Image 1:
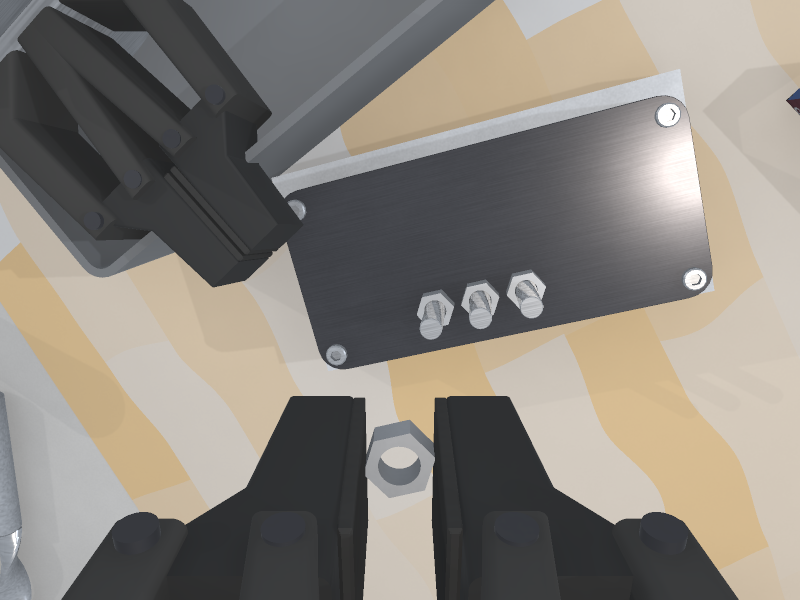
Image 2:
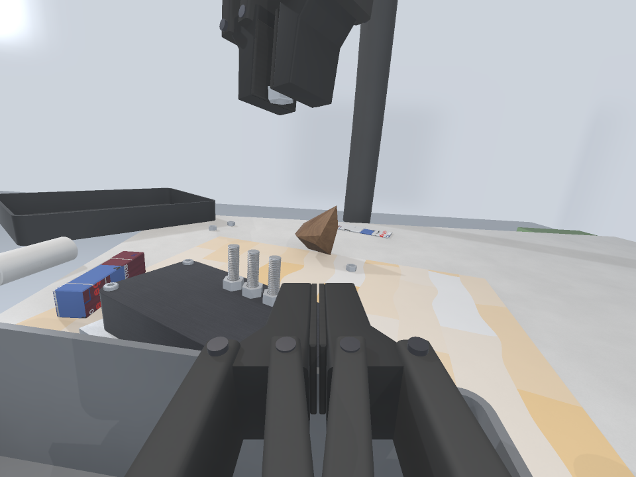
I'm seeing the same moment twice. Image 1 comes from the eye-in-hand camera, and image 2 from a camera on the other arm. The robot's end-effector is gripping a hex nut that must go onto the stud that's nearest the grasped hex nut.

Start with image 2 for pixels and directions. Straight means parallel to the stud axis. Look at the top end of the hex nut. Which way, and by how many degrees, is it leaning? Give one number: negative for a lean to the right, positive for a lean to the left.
+4°
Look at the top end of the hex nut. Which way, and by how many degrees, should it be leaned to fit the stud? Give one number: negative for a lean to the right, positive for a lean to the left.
-4°
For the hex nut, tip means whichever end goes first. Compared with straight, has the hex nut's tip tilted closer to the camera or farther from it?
Closer to the camera.
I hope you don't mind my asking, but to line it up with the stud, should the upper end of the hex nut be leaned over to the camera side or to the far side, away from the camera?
Camera side
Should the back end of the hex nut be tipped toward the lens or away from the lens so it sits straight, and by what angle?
Toward the lens, 5°
